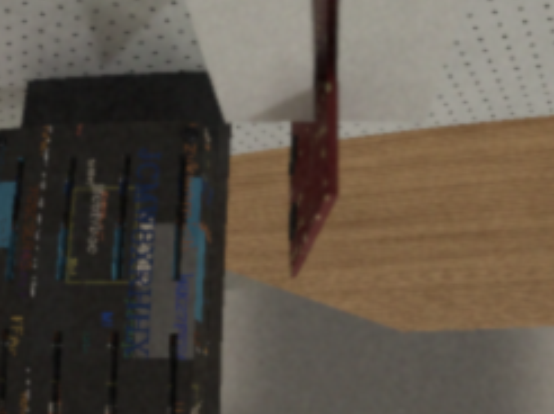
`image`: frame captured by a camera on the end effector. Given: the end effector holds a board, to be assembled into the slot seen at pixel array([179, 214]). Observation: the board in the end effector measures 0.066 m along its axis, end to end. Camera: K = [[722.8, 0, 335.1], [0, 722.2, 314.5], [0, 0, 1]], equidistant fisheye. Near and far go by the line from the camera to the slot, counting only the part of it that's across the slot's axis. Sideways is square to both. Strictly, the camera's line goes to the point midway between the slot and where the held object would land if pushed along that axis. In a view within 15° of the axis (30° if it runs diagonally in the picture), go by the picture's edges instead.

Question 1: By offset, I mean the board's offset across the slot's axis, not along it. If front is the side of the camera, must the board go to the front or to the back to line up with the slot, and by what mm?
To the back, 33.7 mm.

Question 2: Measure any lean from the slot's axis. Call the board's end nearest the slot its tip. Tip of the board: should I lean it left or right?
Right.

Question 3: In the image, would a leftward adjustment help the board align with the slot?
Yes

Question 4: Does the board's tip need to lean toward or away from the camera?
It needs to lean toward the camera.

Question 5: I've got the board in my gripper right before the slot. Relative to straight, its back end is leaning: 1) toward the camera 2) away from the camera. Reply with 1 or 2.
1

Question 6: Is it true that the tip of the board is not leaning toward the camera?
Yes
